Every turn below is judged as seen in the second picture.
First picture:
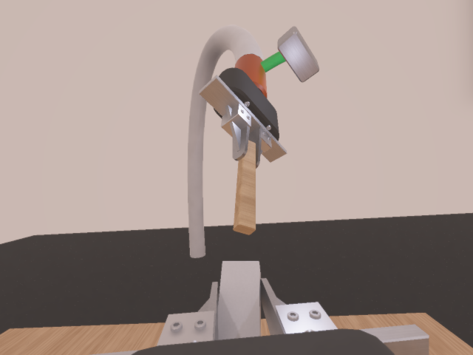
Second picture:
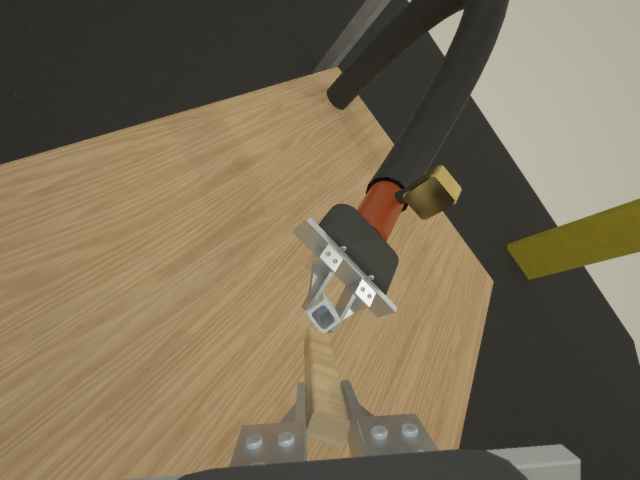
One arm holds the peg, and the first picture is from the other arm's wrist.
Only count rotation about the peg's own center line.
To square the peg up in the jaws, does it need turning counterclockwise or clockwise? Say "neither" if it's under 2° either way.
counterclockwise

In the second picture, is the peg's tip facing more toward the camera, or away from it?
away

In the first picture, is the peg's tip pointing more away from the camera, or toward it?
toward

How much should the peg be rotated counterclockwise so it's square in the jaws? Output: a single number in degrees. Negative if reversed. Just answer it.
22
